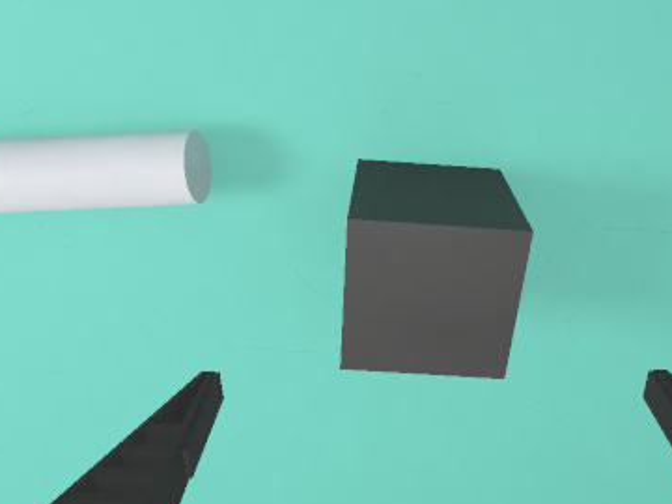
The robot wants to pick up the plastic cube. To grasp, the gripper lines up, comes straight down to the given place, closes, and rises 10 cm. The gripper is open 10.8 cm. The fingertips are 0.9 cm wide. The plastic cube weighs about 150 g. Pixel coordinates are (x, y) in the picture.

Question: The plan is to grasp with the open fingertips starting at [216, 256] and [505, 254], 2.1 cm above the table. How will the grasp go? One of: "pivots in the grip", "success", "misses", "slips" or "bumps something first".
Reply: success
